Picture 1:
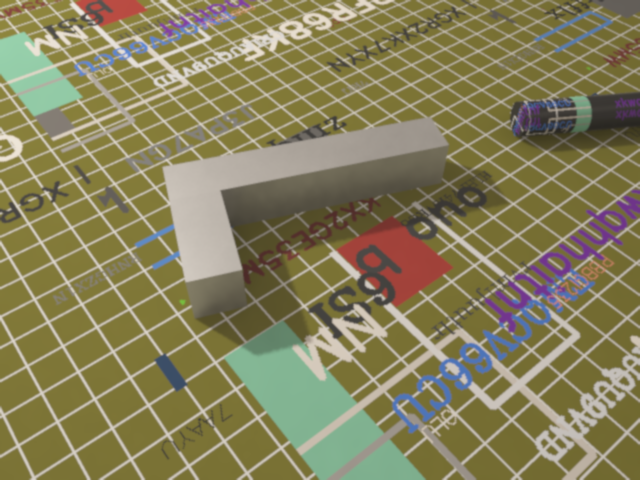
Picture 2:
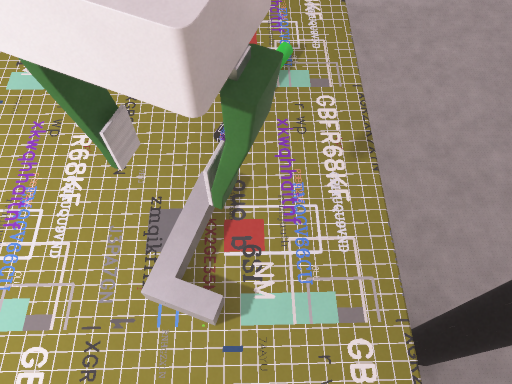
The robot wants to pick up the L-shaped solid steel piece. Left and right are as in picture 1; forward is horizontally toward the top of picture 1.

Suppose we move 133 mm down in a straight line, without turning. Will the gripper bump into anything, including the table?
Yes
